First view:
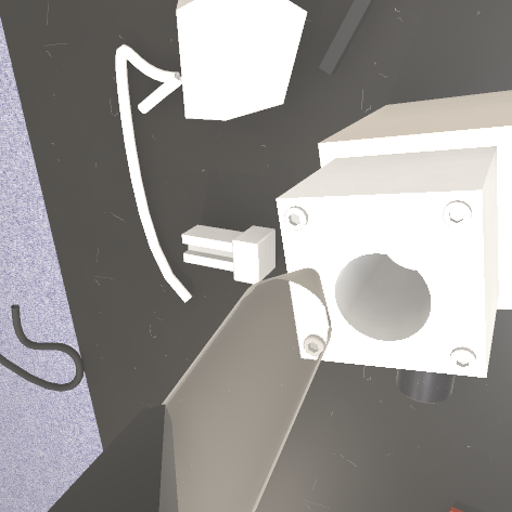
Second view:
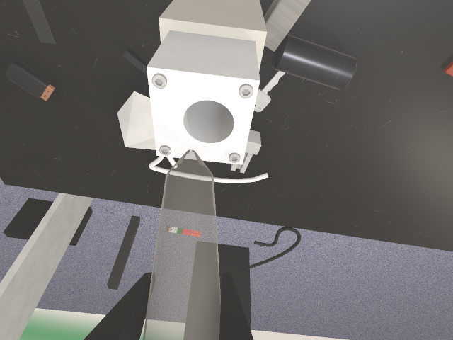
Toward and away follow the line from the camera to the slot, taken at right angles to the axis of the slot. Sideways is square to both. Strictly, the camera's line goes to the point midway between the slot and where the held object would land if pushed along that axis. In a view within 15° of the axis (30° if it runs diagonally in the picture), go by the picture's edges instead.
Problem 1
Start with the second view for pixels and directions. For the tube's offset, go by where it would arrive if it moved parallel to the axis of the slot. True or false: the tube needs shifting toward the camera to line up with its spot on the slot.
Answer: True
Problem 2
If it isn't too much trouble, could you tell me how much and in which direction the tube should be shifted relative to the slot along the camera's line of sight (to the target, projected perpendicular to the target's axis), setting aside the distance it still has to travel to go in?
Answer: 18.2 mm toward the camera
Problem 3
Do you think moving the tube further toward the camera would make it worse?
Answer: No
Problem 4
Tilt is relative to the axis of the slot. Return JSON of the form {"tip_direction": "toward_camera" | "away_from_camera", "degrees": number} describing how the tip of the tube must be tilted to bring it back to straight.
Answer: {"tip_direction": "toward_camera", "degrees": 4}
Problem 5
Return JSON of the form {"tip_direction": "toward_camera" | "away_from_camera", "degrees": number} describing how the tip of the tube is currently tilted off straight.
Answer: {"tip_direction": "away_from_camera", "degrees": 4}
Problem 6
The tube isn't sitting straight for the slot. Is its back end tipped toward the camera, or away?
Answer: Toward
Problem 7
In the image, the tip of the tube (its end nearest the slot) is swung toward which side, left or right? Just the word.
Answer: left
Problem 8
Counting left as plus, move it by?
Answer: -6.2 mm
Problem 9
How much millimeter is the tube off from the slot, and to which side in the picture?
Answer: 6.2 mm to the left
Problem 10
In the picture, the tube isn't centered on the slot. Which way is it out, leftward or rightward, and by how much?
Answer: Leftward, 6.2 mm
